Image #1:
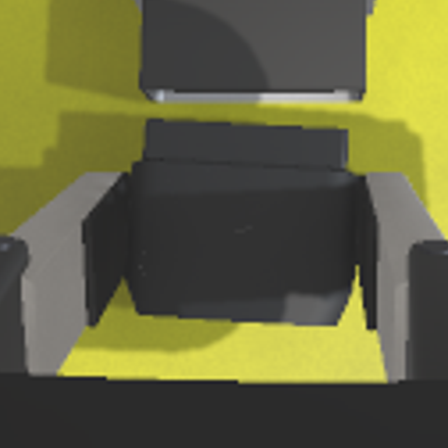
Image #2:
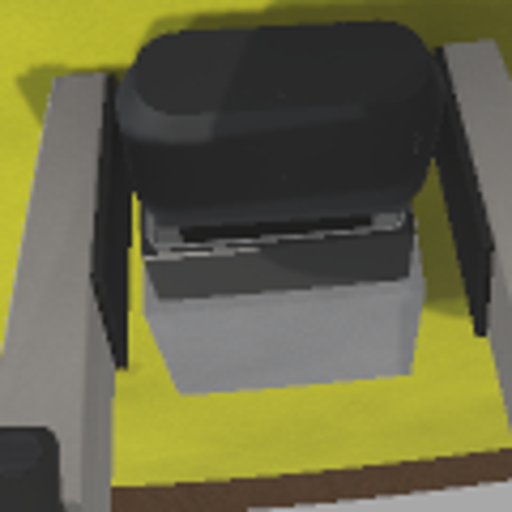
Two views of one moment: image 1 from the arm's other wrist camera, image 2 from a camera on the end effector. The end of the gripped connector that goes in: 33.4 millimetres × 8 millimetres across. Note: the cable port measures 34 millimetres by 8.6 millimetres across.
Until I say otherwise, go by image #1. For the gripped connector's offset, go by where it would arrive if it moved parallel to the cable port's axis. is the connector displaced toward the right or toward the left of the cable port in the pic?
toward the left
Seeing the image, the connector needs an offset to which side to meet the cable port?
The right
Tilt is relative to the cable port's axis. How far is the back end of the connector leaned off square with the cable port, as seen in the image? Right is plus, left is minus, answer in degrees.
-3°
